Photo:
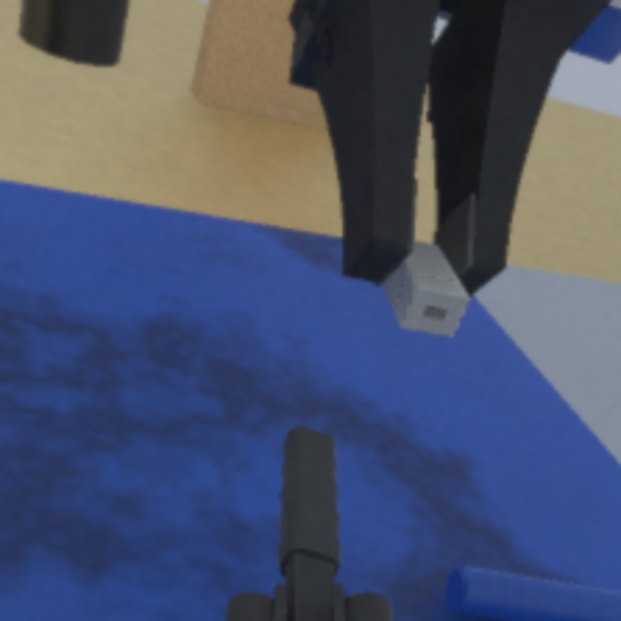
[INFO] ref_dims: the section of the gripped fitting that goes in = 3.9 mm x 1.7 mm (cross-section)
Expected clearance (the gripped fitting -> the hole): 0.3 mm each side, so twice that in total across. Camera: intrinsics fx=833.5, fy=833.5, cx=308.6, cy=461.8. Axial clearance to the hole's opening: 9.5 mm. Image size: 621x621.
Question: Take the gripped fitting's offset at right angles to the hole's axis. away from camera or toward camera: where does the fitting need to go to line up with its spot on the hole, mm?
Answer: toward camera, 9 mm

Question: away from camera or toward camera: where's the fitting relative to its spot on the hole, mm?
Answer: away from camera, 9 mm

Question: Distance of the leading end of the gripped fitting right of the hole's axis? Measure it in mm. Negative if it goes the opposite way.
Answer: -29

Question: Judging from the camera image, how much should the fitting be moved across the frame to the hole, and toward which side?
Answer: 29 mm toward the right

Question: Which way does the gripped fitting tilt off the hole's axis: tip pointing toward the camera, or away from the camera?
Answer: away

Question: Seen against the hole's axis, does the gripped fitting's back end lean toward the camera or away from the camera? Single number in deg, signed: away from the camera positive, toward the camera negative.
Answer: -4

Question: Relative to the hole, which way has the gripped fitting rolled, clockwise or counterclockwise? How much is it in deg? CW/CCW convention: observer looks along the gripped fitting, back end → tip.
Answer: Can't tell exactly from this view: probably between 23° clockwise and 13° counterclockwise. I'd look again from closer, or from another side.

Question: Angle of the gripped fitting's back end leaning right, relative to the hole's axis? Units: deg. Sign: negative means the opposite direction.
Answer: -6

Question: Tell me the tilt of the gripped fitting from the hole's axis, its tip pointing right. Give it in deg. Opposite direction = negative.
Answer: 6

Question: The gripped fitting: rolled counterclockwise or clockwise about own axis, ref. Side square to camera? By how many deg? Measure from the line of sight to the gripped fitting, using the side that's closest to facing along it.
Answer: Hard to tell from this view: somewhere between 48° clockwise and 12° clockwise. I'd look again from closer, or from another side.

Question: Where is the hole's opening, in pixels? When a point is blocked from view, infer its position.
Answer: (435, 313)

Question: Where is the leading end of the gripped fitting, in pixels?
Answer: (309, 431)

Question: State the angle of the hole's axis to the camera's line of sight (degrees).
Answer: 32°

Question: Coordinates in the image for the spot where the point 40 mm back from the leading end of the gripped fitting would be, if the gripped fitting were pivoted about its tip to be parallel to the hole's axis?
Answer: (342, 587)

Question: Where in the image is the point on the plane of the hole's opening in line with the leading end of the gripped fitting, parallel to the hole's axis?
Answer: (303, 403)

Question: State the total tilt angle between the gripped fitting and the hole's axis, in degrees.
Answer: 7°
